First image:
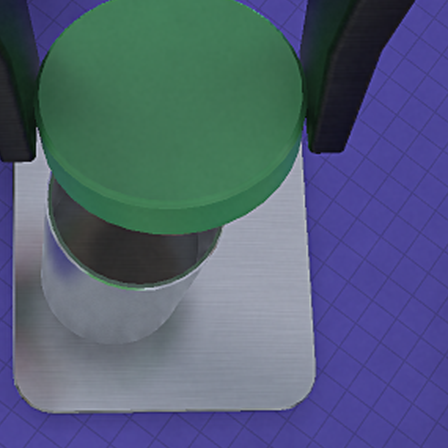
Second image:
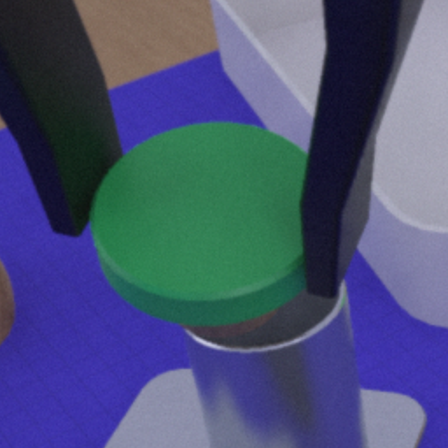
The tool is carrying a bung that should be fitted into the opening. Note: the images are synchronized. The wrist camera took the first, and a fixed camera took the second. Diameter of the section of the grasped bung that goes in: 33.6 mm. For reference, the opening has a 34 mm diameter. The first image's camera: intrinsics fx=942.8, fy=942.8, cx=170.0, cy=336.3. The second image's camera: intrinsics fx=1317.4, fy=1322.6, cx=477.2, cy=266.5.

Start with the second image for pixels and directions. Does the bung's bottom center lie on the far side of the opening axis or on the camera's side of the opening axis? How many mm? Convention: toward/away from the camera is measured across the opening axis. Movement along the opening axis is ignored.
0.1 mm to the camera's side
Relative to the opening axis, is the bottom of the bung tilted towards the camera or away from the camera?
Away
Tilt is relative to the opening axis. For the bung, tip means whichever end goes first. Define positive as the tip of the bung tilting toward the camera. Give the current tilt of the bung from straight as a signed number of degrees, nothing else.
-16
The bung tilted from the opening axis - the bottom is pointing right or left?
Left
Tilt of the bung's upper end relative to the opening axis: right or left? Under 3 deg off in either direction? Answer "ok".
ok
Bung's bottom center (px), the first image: [172, 177]
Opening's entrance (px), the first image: [137, 201]
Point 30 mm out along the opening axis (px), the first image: [157, 142]
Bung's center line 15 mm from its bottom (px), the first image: [171, 130]
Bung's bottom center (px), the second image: [224, 287]
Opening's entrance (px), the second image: [262, 296]
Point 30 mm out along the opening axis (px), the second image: [240, 179]
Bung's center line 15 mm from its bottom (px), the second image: [217, 241]
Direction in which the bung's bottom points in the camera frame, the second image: [-0.05, 0.63, 0.78]
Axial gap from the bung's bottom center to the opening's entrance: 4.5 mm
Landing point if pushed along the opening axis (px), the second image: [228, 303]
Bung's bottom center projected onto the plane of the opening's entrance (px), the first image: [169, 185]
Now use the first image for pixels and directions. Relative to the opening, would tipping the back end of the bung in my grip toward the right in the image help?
Yes
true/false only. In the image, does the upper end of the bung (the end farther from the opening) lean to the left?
true
